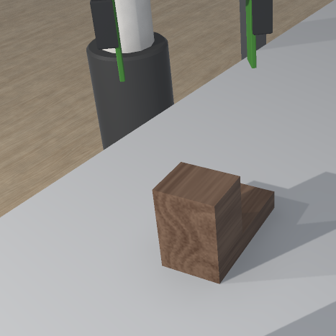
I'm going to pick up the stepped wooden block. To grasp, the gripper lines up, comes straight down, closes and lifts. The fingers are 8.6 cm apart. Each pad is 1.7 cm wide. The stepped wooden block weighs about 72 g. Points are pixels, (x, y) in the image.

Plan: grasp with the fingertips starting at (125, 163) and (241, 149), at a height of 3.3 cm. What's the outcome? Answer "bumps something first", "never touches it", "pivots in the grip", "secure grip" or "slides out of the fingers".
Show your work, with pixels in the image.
Way in: clear.
Between the pads: nothing. They close 4.3 cm to the side of it.
Answer: never touches it
